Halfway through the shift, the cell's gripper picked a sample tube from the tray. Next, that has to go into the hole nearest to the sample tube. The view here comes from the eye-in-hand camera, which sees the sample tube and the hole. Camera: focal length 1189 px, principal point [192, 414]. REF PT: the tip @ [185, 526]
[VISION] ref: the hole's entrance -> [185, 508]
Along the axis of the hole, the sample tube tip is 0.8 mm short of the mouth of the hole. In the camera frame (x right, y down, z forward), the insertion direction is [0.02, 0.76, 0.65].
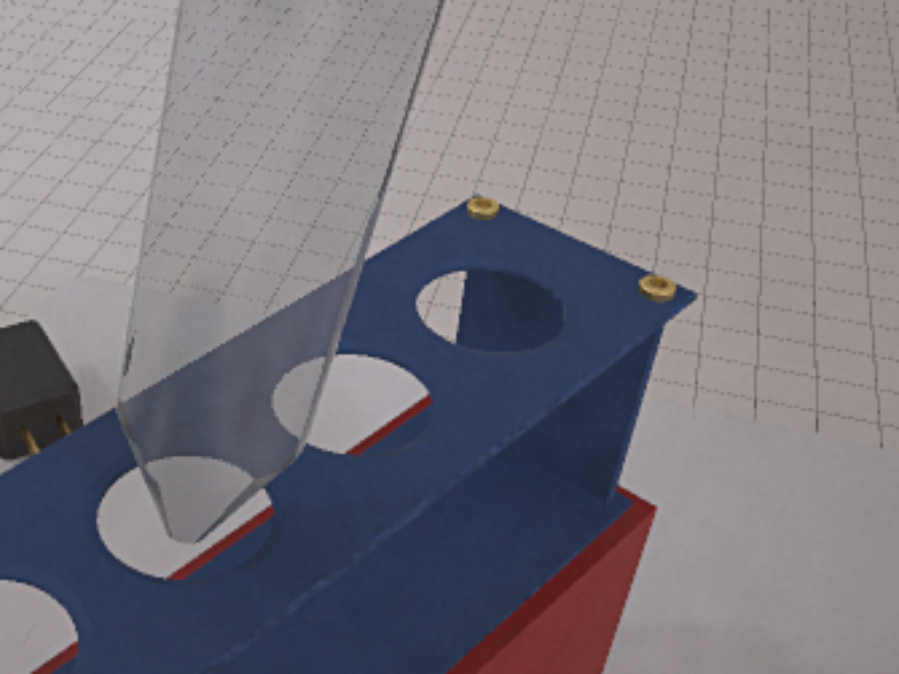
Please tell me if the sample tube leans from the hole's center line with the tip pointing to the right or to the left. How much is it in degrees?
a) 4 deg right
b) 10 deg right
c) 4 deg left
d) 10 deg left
d
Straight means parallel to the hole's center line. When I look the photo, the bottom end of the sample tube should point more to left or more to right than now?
right
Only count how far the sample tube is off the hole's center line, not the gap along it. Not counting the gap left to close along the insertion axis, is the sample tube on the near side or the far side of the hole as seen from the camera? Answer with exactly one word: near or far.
near
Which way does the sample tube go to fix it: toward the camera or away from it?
Away from the camera, 4.7 mm.
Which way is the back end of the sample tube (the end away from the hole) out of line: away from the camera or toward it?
Toward it
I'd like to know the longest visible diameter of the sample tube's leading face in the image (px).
45 px
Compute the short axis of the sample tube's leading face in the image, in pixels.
33 px
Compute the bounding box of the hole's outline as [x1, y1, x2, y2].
[96, 448, 273, 575]
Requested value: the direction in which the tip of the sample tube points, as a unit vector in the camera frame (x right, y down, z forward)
[-0.16, 0.72, 0.67]
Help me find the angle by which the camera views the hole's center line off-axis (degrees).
45 deg
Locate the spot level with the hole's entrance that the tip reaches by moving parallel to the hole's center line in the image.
[186, 530]
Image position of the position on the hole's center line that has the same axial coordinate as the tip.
[185, 504]
